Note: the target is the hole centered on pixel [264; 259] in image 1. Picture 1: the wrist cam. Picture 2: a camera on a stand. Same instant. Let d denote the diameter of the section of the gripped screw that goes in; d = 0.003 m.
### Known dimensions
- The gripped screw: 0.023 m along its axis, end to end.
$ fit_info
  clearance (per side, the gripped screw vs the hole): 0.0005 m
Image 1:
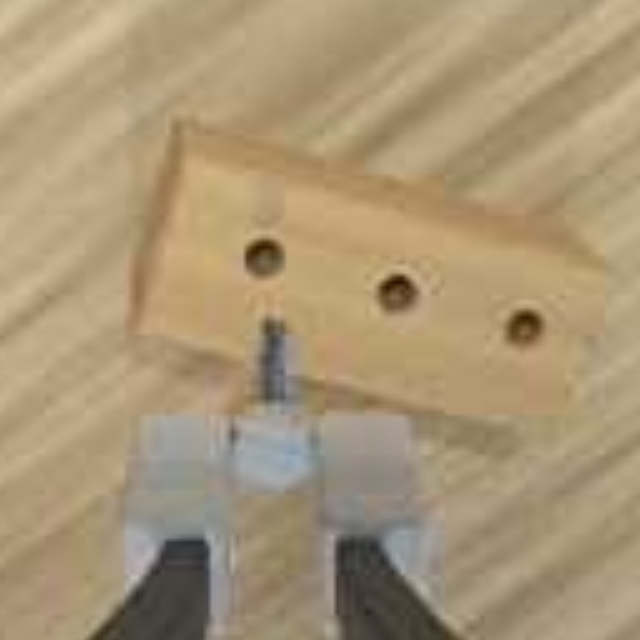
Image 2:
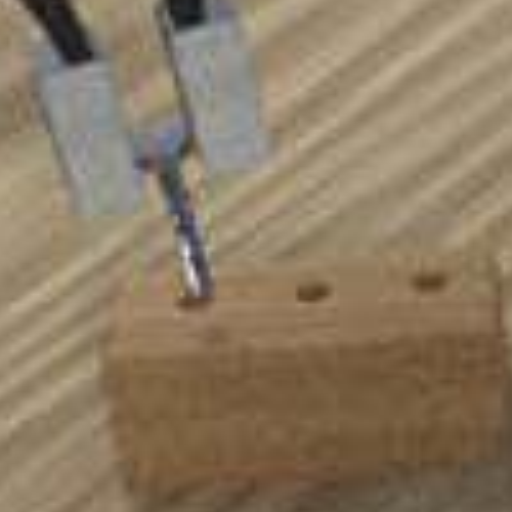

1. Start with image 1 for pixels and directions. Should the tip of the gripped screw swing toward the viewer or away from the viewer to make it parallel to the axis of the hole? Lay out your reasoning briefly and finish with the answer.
Tip at x=273, y=329
20 mm back along its center line: x=272, y=433
If it were straight, that would be at x=298, y=402
The difference has a component of 21.7 px away from the viewer
At about 10.69 px/mm, that's 21.7 / 10.69 = 2.0 mm
Its tail end leans asin(2.0 / 20) = 6° that way, so its tip points toward the viewer
=> away
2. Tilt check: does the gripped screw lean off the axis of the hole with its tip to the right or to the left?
right
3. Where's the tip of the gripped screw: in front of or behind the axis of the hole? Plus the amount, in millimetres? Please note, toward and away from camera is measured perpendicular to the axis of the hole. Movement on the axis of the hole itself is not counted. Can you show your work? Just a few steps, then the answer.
Image 1: tip at x=273, y=329, hole at x=264, y=259
Image 2: tip at x=202, y=286, hole at x=195, y=300
Let g be the gap along the axis, d the offset away from image 1's camera, and s the offset to the right in image 1
s ≈ -1.5 mm
In image 1 it looks 6.7 mm out along the axis: 0.29 g + 0.96 d + 0.02 s = 6.7
In image 2 it looks 1.4 mm out along the axis: 0.85 g - 0.47 d + 0.23 s = 1.4
Solving: g = 5.1 mm, d = 5.5 mm
=> behind, 5.5 mm
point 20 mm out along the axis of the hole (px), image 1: x=287, y=321
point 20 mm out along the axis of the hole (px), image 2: x=171, y=157
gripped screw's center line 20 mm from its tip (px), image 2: x=165, y=159
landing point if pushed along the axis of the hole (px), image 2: x=208, y=322
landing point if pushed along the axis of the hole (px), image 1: x=267, y=313
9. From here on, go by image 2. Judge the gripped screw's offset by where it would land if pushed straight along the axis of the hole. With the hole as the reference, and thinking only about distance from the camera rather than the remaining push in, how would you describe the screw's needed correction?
Further from the camera
